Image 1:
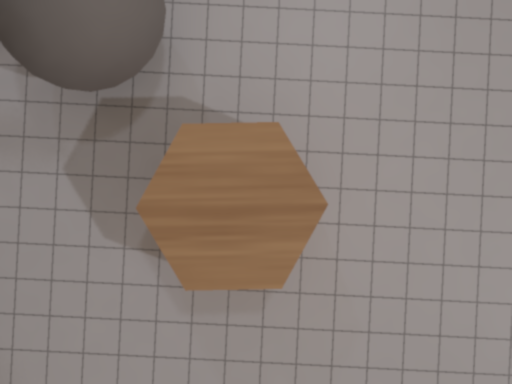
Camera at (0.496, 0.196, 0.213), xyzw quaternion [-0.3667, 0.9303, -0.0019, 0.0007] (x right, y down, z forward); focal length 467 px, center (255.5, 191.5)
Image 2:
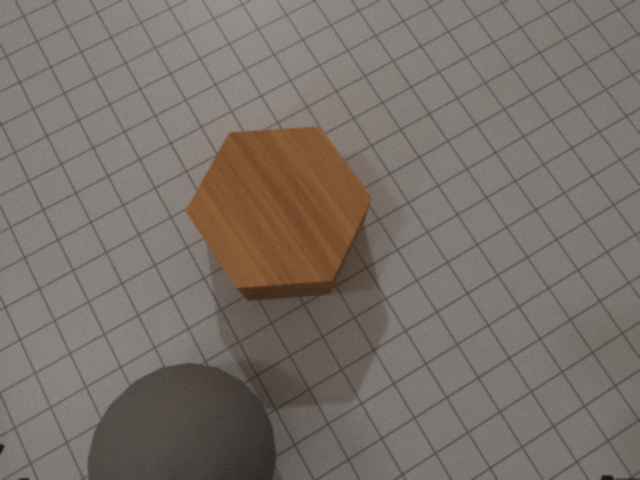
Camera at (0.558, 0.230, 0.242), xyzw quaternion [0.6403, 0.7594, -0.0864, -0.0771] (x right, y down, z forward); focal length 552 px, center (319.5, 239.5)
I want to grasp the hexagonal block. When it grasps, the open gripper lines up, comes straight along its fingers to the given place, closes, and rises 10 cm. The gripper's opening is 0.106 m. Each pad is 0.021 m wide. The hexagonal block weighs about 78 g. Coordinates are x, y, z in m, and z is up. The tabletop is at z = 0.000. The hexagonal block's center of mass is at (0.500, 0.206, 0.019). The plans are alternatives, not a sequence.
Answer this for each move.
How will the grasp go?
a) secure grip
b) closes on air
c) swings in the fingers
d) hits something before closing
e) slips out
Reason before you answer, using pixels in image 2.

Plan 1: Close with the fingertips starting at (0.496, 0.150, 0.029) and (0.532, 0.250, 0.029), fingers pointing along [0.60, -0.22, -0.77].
Open fingertips: (148, 180) and (377, 310)
Their height above the table: 0.029 m
Way in: clear.
The fingers overlap it by 0.023 m from their tips.
Width at the pads: 0.063 m
Once gripped, the pads press on it head-on.
Weight: about 78 g
Center of mass: (282, 217)
The pads can hold that.
Answer: a

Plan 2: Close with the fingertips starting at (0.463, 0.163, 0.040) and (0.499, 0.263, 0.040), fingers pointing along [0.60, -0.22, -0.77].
Open fingertips: (192, 99) and (427, 227)
Their height above the table: 0.040 m
Way in: clear.
The fingers overlap it by 0.008 m from their tips.
They meet a corner or a slope.
That's too steep for friction to hold.
Answer: e

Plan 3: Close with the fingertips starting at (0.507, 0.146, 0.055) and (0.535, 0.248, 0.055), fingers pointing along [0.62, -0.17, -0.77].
Open fingertips: (105, 184) and (379, 308)
Their height above the table: 0.055 m
Way in: clear.
Between the pads: nothing. They close 0.012 m short of it.
Answer: b

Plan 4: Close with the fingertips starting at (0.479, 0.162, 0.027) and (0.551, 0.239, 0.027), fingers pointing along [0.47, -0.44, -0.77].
Open fingertips: (186, 148) and (342, 354)
Their height above the table: 0.027 m
Way in: clear.
The fingers overlap it by 0.024 m from their tips.
Width at the pads: 0.071 m
Once gripped, the pads press on it head-on.
Weight: about 78 g
Center of mass: (282, 217)
The pads can hold that.
Answer: a

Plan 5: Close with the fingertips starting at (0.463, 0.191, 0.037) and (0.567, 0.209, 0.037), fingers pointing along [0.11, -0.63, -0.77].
Open fingertips: (259, 112) and (252, 384)
Their height above the table: 0.037 m
Way in: a finger hits the ball at (238, 410).
Answer: d
